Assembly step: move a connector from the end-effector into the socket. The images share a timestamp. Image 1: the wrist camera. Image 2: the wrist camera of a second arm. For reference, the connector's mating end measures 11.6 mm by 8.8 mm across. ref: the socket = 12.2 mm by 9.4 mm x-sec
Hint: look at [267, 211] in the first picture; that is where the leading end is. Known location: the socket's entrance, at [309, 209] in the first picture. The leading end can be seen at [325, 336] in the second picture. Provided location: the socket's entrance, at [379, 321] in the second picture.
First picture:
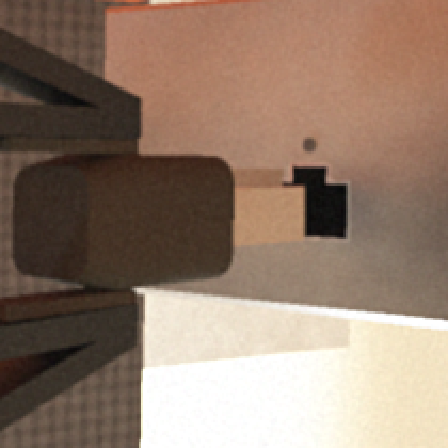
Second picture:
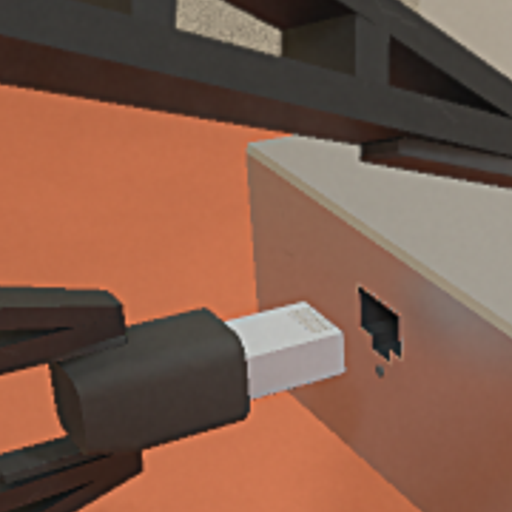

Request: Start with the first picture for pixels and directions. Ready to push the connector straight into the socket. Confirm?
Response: Yes. It's lined up and straight, so slide it straight in.
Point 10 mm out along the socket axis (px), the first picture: [264, 212]
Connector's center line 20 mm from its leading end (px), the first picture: [161, 216]
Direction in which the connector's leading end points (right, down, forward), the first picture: [0.59, 0.03, 0.81]
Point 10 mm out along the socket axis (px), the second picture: [318, 337]
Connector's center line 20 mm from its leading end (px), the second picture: [192, 372]
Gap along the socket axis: 9.0 mm
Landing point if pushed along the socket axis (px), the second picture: [380, 321]
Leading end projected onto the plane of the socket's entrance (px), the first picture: [308, 209]
